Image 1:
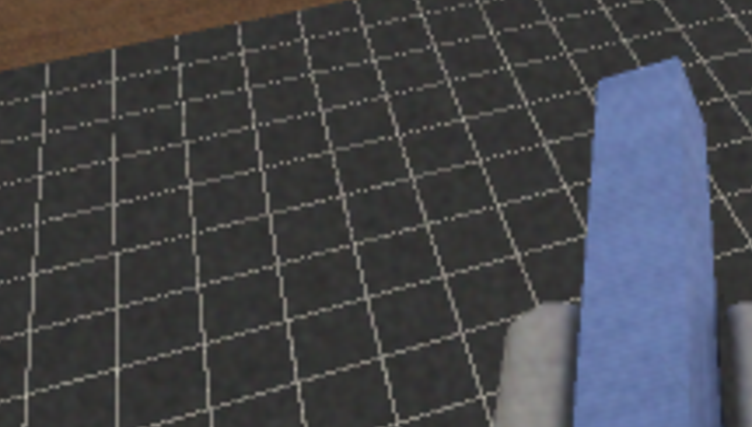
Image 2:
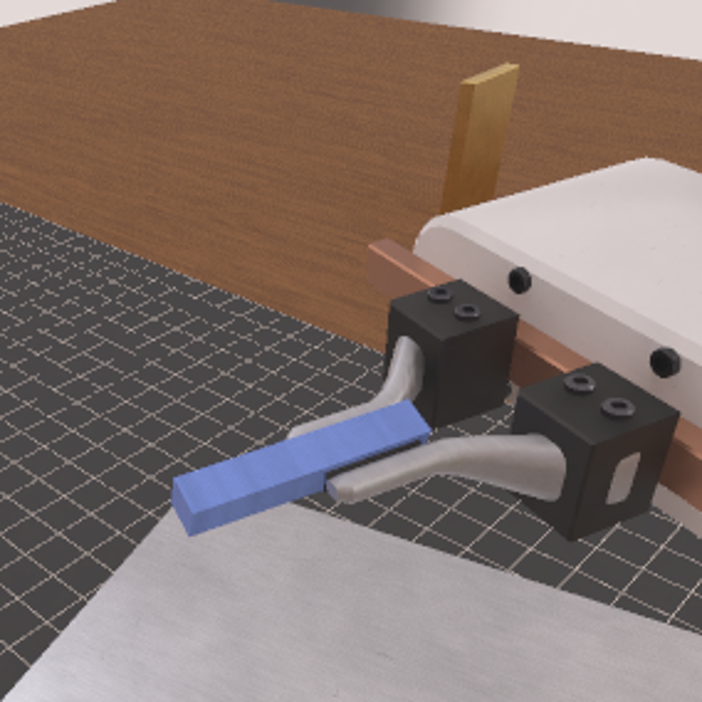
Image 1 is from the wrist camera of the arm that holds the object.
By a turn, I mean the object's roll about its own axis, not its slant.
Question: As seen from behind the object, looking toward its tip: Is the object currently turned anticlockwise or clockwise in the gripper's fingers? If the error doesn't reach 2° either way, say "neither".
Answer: Anticlockwise

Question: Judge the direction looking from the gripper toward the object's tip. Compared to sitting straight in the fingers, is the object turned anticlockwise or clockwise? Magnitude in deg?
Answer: Anticlockwise, 19°

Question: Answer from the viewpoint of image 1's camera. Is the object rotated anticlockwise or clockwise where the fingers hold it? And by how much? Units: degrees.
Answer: Anticlockwise, 19°
